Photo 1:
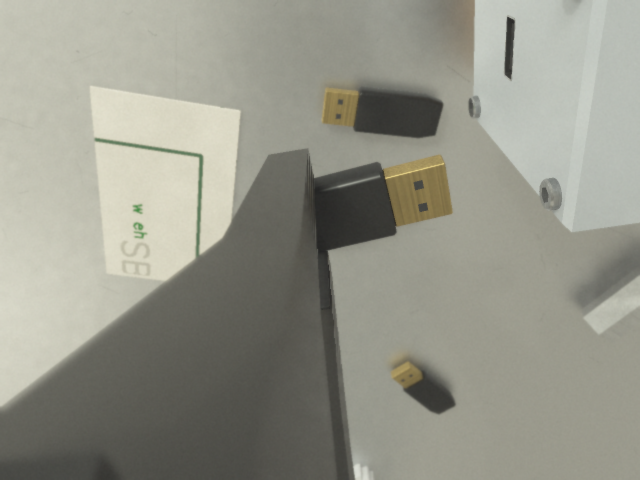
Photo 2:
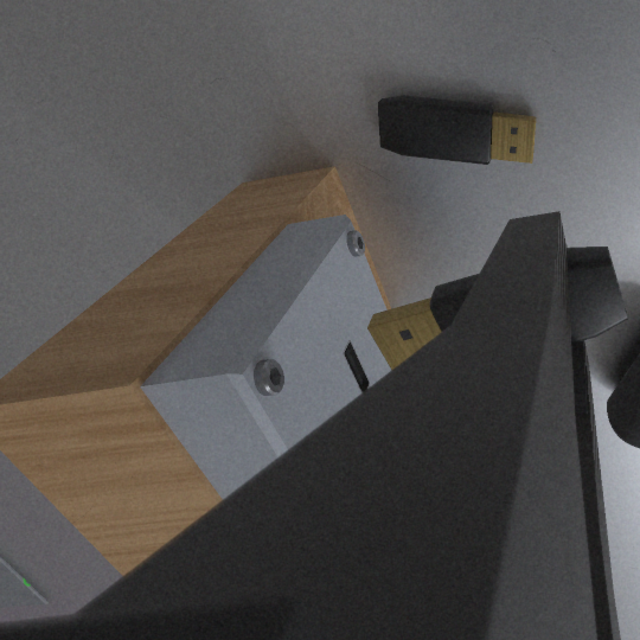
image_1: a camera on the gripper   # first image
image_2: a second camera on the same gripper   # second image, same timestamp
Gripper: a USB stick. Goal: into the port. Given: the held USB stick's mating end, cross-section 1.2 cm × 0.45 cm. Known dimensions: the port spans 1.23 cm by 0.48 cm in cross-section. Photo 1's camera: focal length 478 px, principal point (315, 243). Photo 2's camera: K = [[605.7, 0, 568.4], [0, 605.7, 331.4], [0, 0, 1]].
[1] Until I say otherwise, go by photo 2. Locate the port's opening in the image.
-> (356, 369)
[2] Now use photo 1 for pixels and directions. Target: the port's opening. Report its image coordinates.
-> (509, 48)
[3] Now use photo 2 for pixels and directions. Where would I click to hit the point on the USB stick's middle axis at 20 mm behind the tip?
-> (491, 318)
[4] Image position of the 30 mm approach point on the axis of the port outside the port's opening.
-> (486, 350)
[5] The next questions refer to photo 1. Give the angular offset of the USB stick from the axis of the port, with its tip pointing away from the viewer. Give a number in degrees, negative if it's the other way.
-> -4
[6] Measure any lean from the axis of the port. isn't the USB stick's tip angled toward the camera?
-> yes
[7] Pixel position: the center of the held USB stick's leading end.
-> (447, 184)
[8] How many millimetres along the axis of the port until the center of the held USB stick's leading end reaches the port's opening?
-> 18.7 mm
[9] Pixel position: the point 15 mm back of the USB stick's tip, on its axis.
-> (374, 201)
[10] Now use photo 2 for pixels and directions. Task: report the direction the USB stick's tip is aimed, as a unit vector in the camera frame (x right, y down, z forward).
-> [-0.96, 0.26, 0.13]
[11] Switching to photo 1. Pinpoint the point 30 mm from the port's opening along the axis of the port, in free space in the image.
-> (371, 73)
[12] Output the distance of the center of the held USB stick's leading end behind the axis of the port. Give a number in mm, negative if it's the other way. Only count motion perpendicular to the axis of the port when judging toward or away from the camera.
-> -13.4
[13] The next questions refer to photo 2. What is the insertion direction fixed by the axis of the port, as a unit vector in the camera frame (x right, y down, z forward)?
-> [-0.99, 0.14, 0.09]
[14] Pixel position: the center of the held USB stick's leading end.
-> (385, 347)
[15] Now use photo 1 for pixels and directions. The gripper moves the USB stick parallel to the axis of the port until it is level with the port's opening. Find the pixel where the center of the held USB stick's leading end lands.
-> (541, 169)
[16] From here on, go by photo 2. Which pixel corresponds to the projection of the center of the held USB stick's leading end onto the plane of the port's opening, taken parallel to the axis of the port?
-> (284, 362)
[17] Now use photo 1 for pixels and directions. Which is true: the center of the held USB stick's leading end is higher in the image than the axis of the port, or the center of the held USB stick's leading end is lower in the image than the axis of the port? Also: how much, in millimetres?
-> 25.4 mm lower
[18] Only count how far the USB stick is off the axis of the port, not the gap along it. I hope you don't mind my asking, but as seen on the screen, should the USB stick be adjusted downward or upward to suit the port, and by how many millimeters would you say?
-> Upward, 25.4 mm
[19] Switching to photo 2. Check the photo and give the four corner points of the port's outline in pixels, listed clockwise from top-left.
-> (350, 341), (369, 383), (363, 396), (343, 353)
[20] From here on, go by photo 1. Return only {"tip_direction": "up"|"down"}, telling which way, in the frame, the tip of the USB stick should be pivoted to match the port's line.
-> {"tip_direction": "down"}
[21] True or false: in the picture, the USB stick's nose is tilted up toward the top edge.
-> True
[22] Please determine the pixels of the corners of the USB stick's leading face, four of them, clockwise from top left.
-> (440, 153), (445, 162), (453, 214), (448, 203)
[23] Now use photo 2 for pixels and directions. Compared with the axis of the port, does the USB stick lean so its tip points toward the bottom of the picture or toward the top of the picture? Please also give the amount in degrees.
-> 7° down
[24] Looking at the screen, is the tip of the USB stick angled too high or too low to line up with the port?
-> Too low
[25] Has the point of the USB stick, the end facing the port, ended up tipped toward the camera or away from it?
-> Away from it
